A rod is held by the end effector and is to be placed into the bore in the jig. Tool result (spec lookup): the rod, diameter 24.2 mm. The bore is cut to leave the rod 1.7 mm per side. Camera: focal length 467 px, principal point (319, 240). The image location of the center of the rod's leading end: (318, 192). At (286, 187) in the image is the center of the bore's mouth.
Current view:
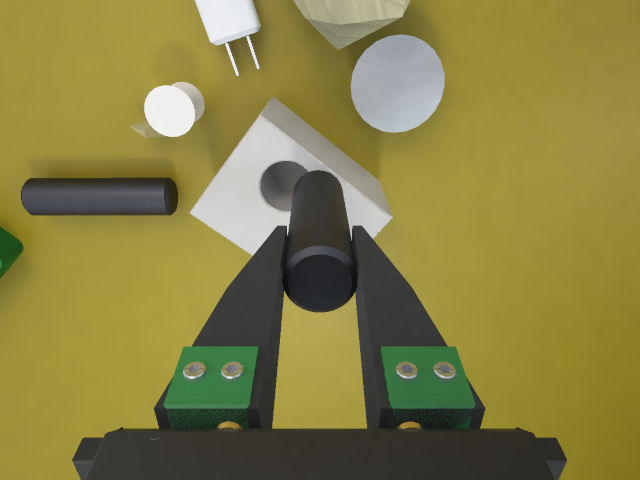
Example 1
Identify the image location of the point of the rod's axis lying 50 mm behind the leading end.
(319, 231)

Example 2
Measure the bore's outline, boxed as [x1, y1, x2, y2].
[260, 161, 313, 212]

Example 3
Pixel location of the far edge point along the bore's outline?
(284, 211)

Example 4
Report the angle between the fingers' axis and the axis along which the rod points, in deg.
8 deg

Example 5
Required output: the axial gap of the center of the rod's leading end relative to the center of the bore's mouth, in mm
11.5 mm

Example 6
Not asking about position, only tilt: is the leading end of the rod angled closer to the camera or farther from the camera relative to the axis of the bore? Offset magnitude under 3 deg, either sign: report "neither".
neither

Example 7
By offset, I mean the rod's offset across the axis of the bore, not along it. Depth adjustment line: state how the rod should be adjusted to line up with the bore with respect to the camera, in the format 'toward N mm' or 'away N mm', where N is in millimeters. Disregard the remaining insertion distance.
away 2.8 mm

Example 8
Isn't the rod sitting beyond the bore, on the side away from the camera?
No
